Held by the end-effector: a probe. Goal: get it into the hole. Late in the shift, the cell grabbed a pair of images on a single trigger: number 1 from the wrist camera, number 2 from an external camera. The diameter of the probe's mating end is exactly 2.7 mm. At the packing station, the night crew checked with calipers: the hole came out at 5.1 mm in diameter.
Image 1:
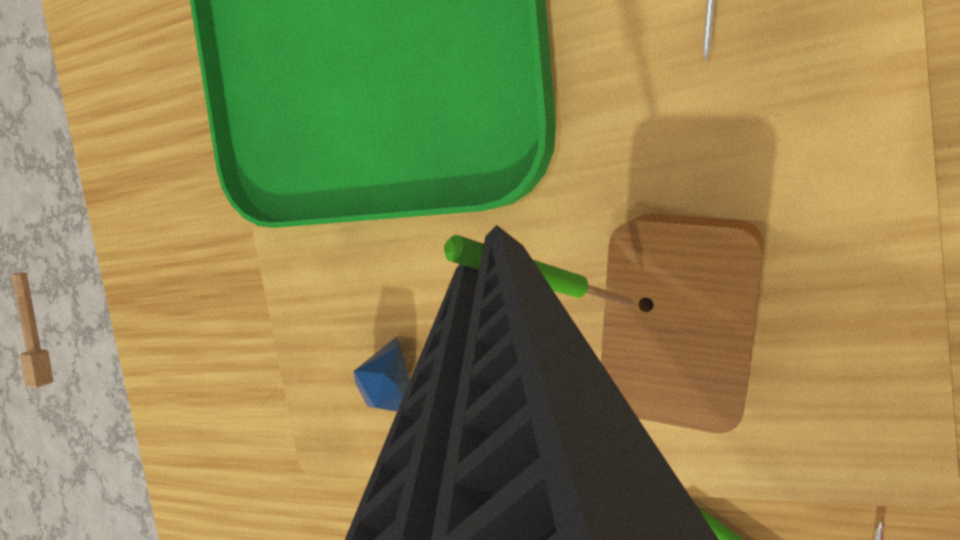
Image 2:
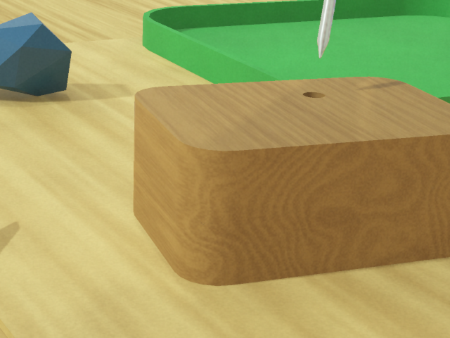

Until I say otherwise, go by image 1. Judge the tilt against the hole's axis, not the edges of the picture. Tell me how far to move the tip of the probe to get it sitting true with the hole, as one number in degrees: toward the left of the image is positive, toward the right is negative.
24°
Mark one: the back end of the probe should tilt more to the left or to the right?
right
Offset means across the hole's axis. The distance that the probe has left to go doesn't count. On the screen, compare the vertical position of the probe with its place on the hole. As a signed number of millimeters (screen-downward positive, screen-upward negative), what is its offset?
-1.9 mm
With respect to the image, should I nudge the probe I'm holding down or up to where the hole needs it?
down
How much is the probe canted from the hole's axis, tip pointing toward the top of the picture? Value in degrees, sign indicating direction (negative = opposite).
-19
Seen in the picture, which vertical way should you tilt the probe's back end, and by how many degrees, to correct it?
Down, 19°
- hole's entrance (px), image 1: (646, 304)
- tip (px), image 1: (635, 303)
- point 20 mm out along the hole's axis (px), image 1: (633, 318)
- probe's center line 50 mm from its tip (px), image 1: (530, 271)
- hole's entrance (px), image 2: (314, 94)
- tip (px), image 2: (320, 58)
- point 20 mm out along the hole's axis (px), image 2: (320, 6)
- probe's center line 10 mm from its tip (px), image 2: (327, 16)
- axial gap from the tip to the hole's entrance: 7.9 mm
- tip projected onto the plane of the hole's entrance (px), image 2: (317, 92)
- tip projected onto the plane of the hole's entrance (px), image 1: (640, 298)
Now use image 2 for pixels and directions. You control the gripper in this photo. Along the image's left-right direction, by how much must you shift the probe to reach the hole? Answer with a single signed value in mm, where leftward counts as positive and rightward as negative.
+0.7 mm
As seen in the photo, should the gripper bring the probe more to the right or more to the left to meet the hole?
It should bring it more to the left.
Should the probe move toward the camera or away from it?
toward
